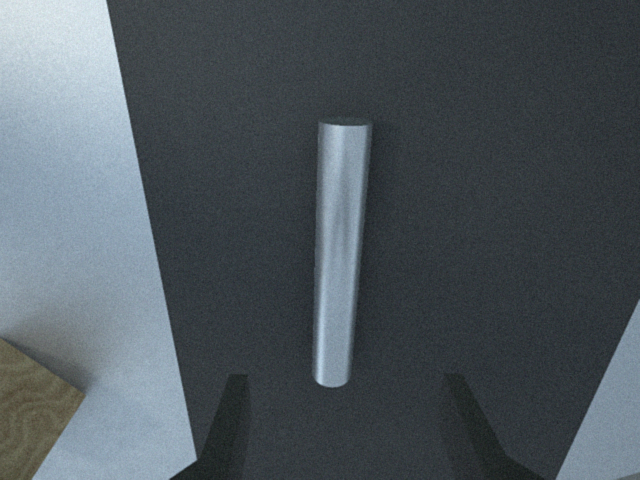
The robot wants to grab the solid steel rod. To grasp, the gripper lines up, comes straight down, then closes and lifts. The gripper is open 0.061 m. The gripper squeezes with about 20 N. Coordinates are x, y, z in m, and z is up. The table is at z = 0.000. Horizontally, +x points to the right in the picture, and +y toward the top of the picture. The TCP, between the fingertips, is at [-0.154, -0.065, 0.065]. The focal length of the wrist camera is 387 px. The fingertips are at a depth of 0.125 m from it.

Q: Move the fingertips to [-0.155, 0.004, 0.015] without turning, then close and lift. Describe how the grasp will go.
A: It slips out of the fingers as they lift.
